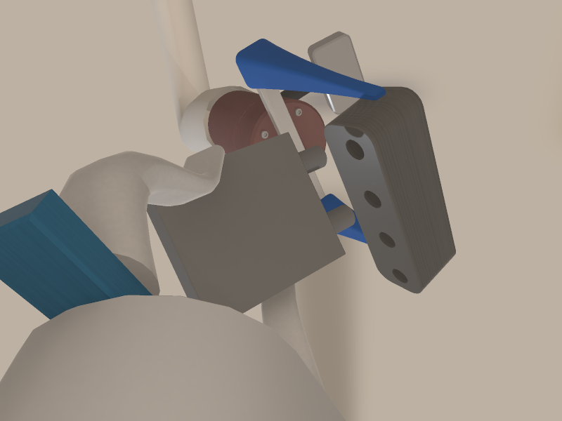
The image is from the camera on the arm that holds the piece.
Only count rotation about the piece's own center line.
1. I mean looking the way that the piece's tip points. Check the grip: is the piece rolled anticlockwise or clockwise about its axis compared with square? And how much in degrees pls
Anticlockwise, 29 degrees
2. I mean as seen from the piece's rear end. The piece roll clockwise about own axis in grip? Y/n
No
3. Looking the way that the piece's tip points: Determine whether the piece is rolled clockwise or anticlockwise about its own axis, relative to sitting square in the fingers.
Anticlockwise
